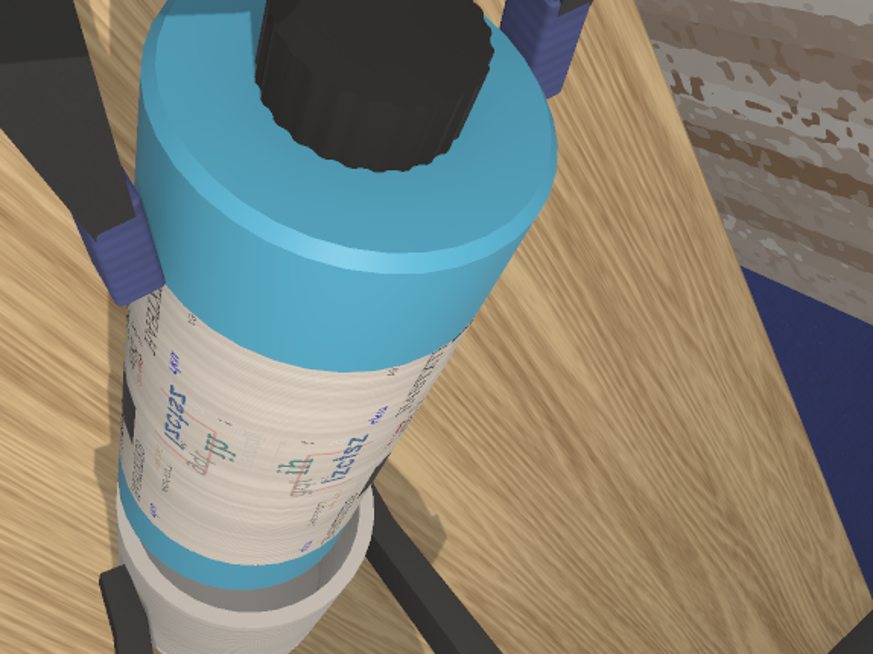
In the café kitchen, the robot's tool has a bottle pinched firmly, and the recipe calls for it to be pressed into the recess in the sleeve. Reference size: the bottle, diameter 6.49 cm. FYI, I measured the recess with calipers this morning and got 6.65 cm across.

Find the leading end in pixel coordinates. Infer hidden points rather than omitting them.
(236, 481)
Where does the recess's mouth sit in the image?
(248, 500)
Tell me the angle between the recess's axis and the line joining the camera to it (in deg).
21
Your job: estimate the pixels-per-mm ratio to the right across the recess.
3.4
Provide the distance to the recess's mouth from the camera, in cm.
27.6 cm
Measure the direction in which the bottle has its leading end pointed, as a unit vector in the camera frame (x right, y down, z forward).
[-0.22, 0.41, 0.88]
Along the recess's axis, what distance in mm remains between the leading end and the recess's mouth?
12 mm
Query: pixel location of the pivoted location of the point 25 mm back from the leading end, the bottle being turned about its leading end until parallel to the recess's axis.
(246, 446)
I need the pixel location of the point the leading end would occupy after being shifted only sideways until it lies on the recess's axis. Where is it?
(253, 486)
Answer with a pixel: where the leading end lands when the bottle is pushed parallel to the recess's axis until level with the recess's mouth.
(232, 496)
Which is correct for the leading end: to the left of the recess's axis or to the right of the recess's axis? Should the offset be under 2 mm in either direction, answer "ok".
left
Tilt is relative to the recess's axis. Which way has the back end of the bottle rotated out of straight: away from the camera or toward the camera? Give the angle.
Away from the camera, 4°
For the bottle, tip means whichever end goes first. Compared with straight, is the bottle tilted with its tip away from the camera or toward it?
It's tilted with its tip toward the camera.
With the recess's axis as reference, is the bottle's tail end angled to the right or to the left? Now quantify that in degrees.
1° right
